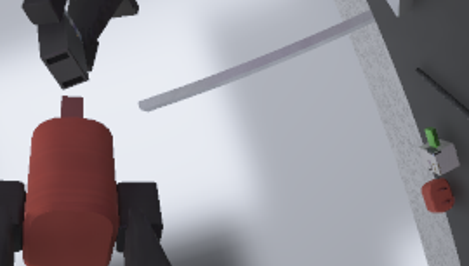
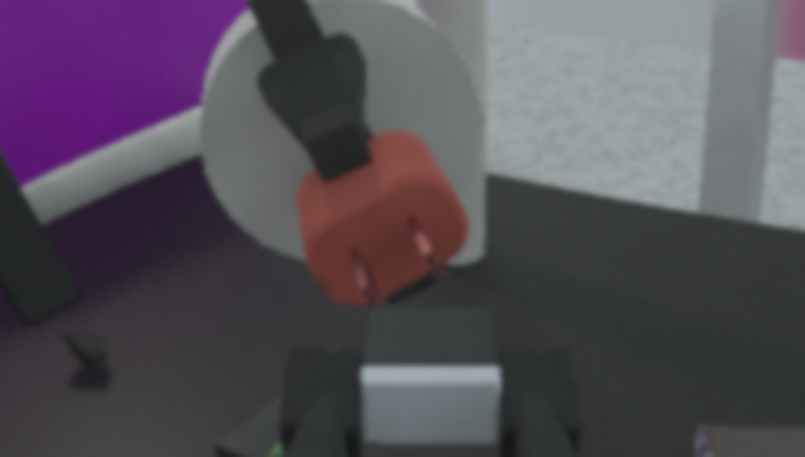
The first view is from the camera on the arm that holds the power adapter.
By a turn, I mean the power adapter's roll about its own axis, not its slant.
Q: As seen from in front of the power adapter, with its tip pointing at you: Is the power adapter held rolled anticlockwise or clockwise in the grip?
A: anticlockwise

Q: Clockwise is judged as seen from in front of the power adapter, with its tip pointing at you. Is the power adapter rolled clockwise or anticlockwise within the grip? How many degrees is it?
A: anticlockwise, 4 degrees
